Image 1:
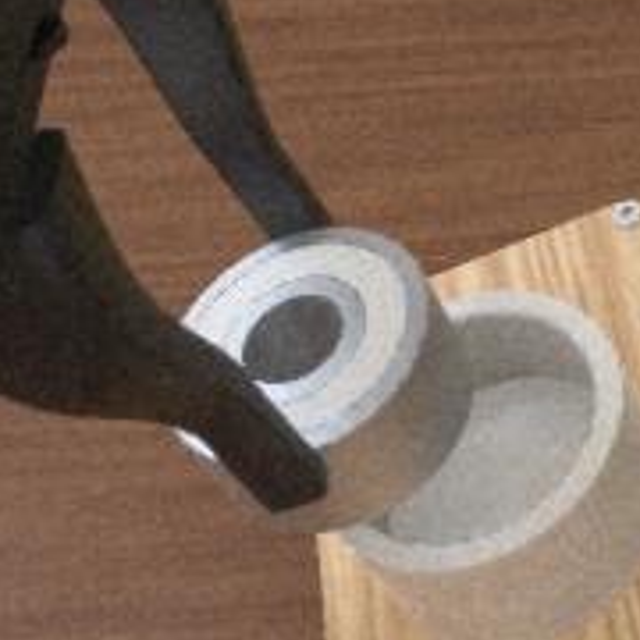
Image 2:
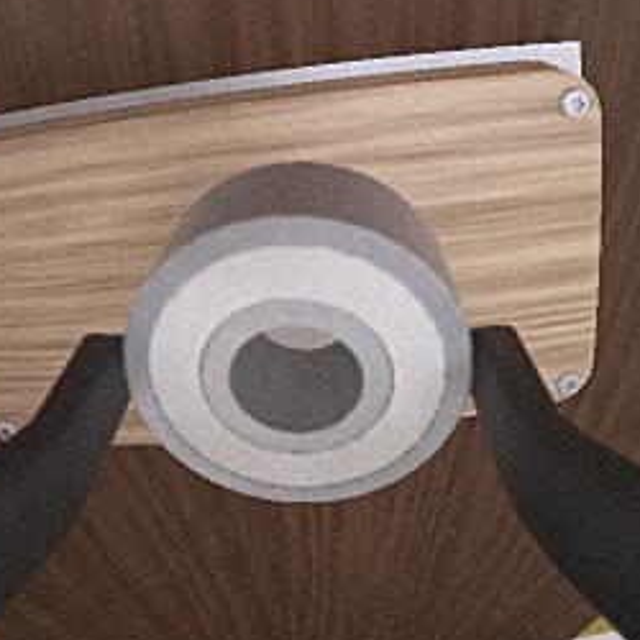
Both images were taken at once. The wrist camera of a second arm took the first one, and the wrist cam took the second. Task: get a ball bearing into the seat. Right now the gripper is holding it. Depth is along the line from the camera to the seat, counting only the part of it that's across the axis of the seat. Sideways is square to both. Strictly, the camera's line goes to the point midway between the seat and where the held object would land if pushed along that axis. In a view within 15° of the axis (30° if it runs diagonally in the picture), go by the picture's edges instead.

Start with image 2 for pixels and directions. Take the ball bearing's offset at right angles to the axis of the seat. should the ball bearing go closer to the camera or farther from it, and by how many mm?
farther from the camera, 13.1 mm

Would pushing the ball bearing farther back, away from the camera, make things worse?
No

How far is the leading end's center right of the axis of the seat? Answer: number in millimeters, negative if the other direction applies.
-1.4

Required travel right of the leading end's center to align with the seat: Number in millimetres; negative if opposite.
+1.4

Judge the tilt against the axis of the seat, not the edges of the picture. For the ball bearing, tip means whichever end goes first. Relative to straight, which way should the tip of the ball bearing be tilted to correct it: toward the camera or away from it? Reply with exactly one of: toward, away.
away

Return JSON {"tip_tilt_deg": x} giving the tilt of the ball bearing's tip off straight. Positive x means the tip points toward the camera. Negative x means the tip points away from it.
{"tip_tilt_deg": 3}

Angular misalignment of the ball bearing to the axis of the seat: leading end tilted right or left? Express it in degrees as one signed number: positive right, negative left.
+1

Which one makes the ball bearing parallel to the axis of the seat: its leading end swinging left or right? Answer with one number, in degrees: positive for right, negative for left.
-1
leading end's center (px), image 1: [345, 411]
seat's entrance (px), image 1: [464, 421]
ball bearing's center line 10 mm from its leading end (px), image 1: [313, 368]
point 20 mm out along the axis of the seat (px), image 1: [403, 334]
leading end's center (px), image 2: [303, 302]
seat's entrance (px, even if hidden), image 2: [311, 353]
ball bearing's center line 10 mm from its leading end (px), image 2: [299, 347]
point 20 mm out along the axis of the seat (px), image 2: [308, 439]
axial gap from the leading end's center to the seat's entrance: 9.6 mm
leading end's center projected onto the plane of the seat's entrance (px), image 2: [305, 270]
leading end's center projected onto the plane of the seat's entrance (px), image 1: [375, 450]
